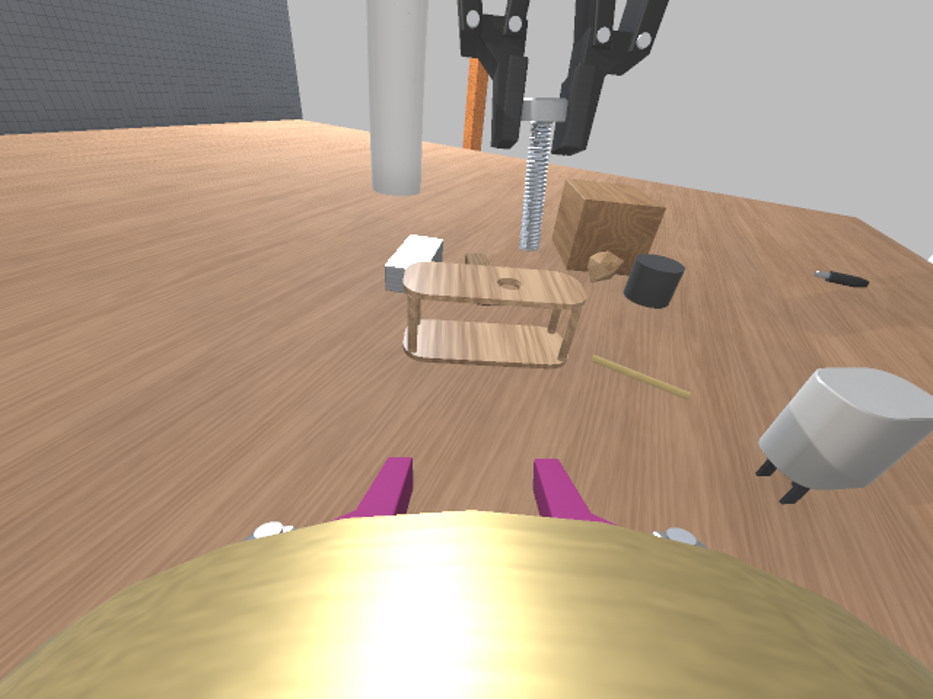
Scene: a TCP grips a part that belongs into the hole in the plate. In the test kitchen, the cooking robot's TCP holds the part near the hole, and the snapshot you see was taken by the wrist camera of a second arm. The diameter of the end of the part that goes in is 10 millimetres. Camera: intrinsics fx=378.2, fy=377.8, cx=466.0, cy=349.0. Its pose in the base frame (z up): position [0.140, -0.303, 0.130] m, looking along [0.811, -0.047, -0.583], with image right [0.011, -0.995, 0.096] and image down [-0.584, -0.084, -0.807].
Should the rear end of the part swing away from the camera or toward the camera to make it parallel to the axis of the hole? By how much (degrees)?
3 degrees toward

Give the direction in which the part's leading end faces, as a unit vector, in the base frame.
[-0.06, -0.08, -0.99]

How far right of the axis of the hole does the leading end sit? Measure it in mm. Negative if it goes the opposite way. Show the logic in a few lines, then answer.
Leading end at x=528, y=248, hole at x=510, y=283
Gap along the axis ≈ 19.3 mm
Pushed straight in, it lands at x=521, y=284
Its miss has a component of 11.3 px right
Scale that way ≈ 1.96 px/mm
Offset = 11.3 / 1.96 = 5.8 mm
Final answer: 5.8

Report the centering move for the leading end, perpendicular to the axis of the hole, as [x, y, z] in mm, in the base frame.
[-0.6, 6.0, 0.0]

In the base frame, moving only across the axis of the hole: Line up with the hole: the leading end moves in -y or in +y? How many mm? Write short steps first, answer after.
Move right ≈ -5.8 mm, along [-0.17, -0.98, 0.00]
Move away from the camera ≈ -1.6 mm, along [0.98, -0.17, 0.00]
y: -5.8 × -0.98 + -1.6 × -0.17 = 6.0 mm
Final answer: 6.0 mm +y

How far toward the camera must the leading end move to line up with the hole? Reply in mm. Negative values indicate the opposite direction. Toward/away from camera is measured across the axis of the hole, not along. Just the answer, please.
1.6

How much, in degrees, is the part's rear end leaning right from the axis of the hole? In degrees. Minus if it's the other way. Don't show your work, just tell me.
-5

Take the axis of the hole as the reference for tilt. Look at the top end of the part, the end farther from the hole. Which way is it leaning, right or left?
Left

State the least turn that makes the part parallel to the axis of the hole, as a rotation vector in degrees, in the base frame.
[5, -4, 0]

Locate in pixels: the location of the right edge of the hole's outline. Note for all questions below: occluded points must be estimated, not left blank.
x=520, y=285

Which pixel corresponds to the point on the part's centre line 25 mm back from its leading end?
x=534, y=192
